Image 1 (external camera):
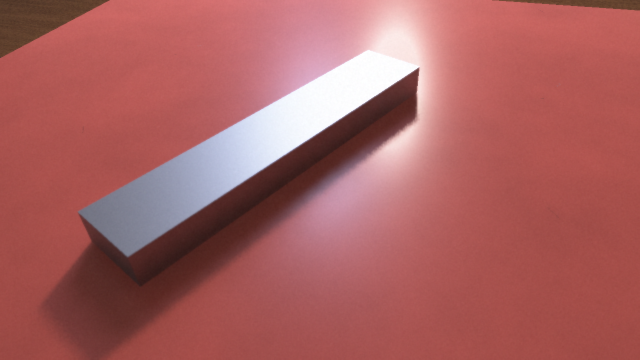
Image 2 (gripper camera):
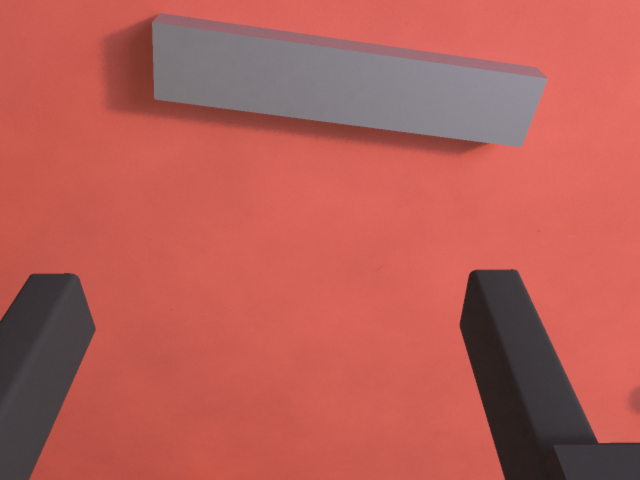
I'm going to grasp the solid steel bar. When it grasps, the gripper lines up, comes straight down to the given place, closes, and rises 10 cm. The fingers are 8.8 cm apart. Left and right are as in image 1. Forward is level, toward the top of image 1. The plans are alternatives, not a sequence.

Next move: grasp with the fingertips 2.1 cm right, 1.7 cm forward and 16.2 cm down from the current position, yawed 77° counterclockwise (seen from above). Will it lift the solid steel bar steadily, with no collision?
Yes.

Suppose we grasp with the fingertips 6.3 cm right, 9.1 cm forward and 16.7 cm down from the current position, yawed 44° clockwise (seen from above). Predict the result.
It slips out as the fingers close.

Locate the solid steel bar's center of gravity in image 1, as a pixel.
[282, 139]

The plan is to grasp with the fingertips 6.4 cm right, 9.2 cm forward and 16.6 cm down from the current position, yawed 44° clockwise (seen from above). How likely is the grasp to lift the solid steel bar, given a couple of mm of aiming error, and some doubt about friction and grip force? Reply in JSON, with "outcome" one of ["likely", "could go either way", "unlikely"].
{"outcome": "unlikely"}

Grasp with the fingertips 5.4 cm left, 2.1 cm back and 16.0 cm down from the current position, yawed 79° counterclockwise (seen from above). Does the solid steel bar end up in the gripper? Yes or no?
No

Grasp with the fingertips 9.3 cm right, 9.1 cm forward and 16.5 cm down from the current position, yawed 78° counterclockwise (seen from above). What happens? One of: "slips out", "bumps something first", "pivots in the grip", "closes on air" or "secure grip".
closes on air

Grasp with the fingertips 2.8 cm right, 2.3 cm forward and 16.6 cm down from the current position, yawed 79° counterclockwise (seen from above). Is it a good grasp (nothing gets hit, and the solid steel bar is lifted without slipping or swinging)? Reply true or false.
true

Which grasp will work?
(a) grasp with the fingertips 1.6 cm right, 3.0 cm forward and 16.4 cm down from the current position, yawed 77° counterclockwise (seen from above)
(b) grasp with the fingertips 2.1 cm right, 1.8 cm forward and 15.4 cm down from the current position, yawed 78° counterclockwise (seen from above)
(a)

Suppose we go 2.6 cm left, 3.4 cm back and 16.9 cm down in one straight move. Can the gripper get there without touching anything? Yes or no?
No

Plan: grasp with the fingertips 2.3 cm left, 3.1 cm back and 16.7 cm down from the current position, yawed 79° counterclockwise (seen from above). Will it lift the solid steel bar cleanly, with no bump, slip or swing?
No
